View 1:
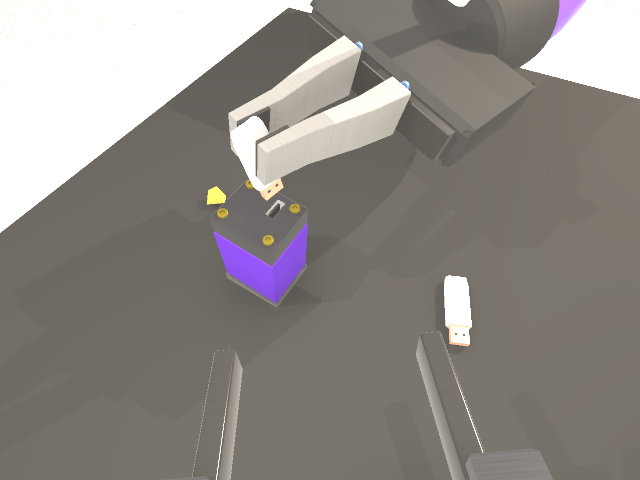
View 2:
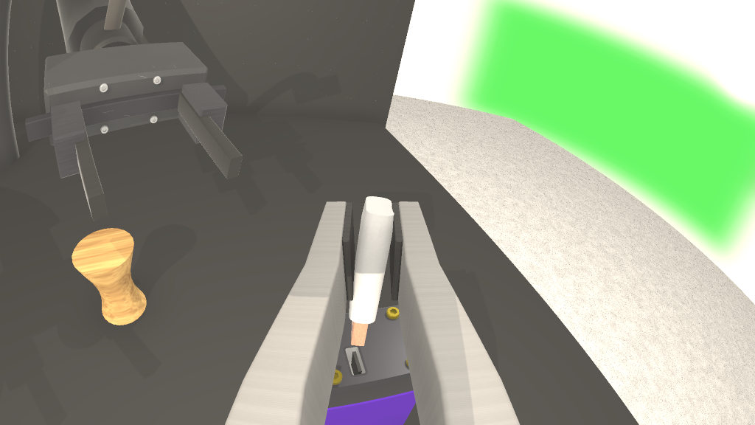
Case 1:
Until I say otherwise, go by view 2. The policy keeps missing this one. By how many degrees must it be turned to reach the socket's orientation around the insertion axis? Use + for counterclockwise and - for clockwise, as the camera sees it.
16°
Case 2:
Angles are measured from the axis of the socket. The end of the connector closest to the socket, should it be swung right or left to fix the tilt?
It should be swung right.
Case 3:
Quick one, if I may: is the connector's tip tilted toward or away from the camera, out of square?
Toward
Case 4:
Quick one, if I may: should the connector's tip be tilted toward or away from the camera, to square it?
Away
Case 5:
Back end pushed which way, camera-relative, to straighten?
Toward the camera.
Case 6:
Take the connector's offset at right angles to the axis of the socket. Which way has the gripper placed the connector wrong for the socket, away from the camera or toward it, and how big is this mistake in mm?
Away from the camera, 1.0 mm.
